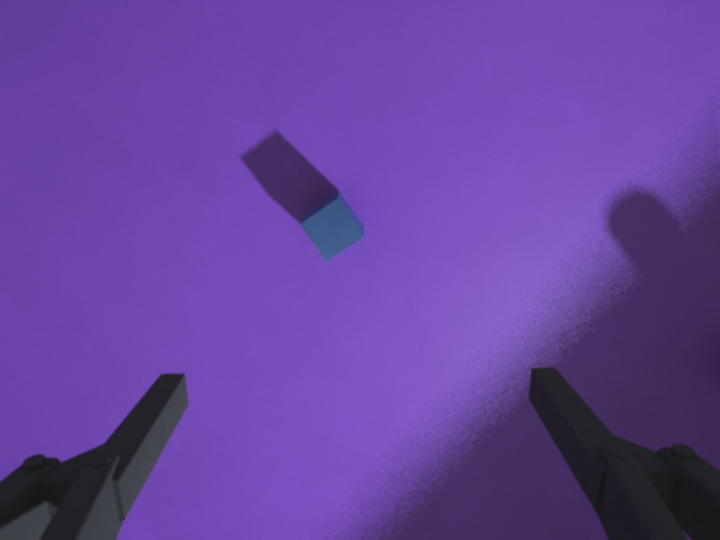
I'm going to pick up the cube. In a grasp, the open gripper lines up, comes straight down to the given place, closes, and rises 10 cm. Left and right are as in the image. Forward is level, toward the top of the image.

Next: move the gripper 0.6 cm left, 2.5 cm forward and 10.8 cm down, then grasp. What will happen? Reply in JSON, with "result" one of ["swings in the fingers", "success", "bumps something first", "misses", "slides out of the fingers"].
{"result": "success"}

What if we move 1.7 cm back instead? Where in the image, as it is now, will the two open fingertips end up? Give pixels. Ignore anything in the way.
[192, 435] and [524, 430]

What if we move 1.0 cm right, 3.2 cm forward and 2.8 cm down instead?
[229, 268] and [540, 263]
